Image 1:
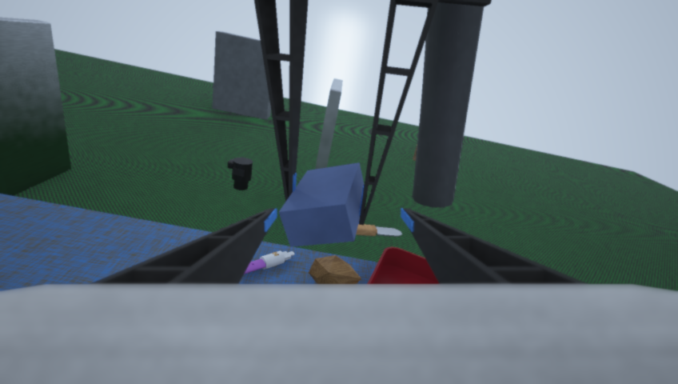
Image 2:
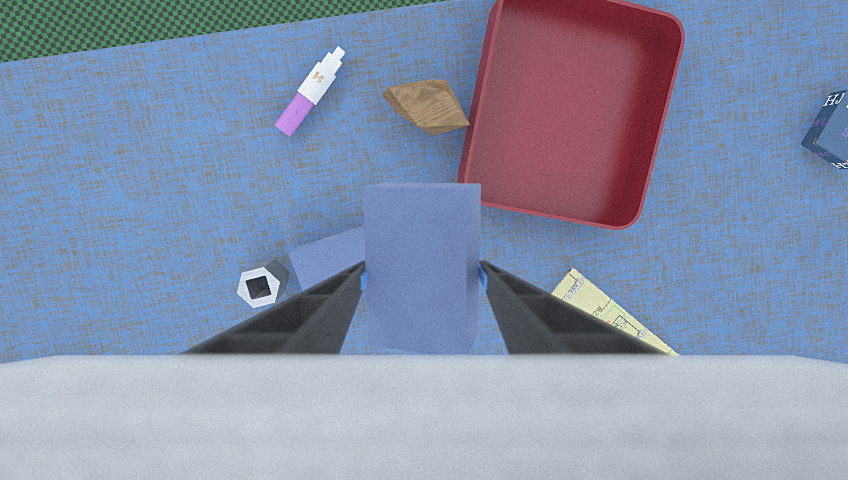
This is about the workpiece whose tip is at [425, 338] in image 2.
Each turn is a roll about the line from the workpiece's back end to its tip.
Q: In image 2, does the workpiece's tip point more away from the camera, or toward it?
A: Away
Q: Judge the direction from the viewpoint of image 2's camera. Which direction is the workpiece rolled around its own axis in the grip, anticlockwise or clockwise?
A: Clockwise
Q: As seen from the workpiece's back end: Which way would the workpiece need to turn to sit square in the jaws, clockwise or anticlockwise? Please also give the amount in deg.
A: 18.4° anticlockwise
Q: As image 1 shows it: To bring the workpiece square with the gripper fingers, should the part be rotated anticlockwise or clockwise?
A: Clockwise
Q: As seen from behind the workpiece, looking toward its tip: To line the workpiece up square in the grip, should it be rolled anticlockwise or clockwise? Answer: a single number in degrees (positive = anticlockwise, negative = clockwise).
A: 18.4
